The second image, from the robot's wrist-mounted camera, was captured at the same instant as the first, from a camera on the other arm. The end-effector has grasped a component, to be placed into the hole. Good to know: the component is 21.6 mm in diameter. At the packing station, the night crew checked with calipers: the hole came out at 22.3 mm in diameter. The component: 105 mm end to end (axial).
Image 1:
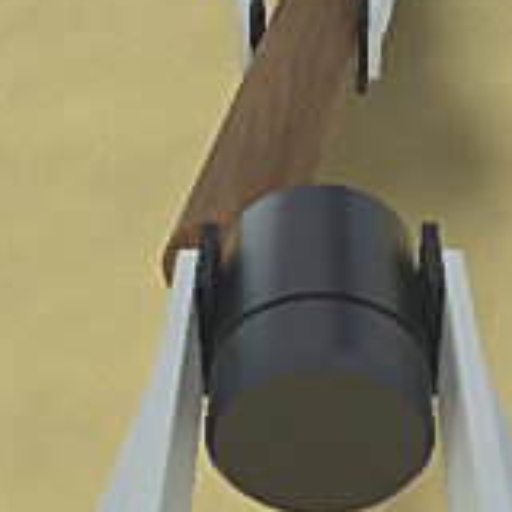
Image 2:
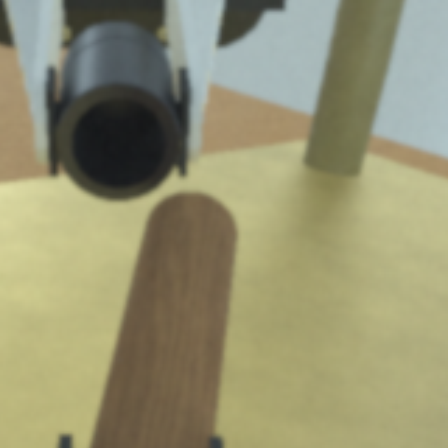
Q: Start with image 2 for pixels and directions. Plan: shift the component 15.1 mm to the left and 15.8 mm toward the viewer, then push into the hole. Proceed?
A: No. Swing the component's back end 9 degrees to the right, pivoting on its tip. Then make that move, and push it straight in.
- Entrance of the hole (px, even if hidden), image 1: (320, 263)
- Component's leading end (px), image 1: (223, 274)
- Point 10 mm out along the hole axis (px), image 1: (320, 225)
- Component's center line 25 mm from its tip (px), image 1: (253, 195)
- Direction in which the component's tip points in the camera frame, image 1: [-0.16, 0.61, -0.78]
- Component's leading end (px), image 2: (191, 234)
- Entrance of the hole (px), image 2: (118, 144)
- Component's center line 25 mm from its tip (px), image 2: (180, 294)
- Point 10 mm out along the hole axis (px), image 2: (119, 164)
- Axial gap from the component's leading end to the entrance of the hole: 15.7 mm
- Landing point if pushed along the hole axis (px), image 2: (186, 200)
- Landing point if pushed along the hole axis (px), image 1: (216, 334)

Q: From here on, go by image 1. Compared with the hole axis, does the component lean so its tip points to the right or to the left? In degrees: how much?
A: Left, 9 degrees
